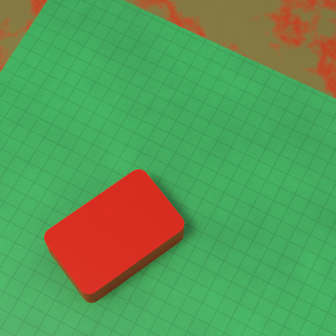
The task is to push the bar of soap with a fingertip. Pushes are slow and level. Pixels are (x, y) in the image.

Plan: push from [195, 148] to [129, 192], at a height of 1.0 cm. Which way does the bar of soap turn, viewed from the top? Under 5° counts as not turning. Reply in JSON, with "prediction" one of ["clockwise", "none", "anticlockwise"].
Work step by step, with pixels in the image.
In the image, it goes mostly left.
The center of mass is at [115, 235].
The push's line passes above the center of mass.
Pushing left, above the center of mass, turns it counterclockwise.
Answer: {"prediction": "anticlockwise"}
